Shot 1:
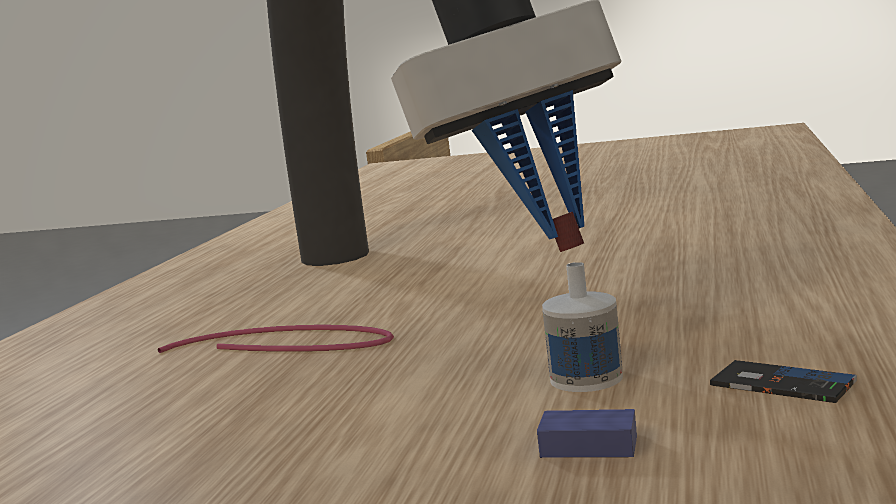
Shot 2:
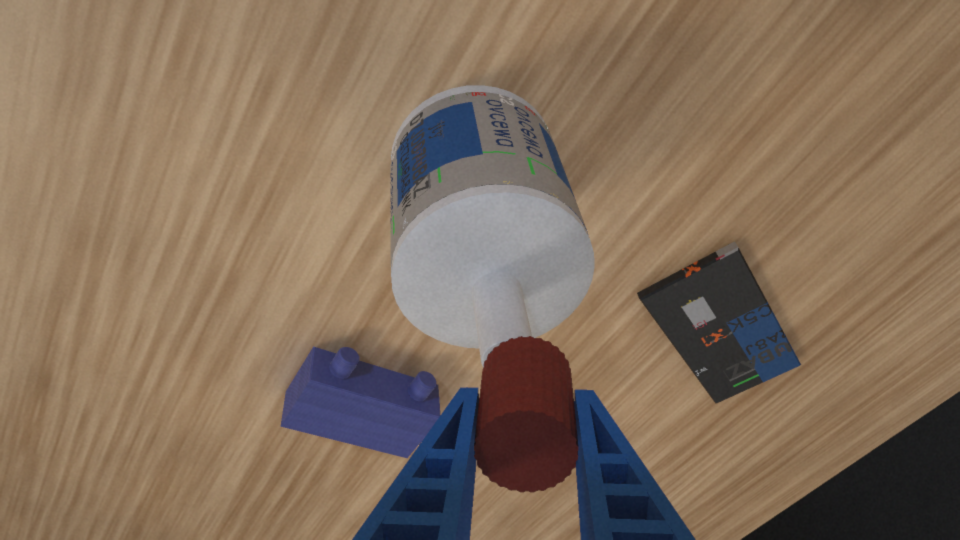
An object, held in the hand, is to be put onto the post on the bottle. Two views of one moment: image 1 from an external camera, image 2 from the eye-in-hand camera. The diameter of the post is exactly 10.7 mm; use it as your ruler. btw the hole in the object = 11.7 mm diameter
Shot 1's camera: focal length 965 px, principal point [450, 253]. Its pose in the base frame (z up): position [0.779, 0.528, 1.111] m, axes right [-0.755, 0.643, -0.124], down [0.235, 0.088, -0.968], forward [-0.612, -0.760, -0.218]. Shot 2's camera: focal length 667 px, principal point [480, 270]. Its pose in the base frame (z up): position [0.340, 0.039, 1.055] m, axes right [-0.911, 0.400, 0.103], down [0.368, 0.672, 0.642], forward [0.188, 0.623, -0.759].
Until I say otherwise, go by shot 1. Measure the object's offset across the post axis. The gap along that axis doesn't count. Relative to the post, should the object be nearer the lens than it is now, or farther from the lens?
Nearer

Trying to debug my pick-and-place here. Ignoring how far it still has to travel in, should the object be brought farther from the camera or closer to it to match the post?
Closer
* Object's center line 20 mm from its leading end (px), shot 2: [525, 450]
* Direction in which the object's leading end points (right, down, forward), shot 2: [0.07, -0.43, 0.90]
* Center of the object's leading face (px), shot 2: [526, 374]
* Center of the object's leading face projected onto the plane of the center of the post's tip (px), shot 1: [573, 262]

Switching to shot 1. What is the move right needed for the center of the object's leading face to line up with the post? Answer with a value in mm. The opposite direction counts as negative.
0.7

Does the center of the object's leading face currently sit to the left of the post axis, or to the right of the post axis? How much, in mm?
Left, 0.7 mm
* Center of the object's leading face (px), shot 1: [572, 247]
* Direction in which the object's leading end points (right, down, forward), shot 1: [0.35, 0.94, 0.01]

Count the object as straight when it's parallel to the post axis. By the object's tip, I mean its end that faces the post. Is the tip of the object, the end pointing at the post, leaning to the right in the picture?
Yes

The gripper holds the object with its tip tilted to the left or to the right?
The tip is tilted to the right.
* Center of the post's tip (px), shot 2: [508, 359]

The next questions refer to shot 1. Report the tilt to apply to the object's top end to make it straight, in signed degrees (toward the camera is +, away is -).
+10°
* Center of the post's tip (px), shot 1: [575, 264]
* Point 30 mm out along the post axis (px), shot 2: [534, 499]
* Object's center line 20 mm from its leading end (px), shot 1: [560, 216]
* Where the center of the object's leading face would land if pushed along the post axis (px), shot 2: [518, 336]
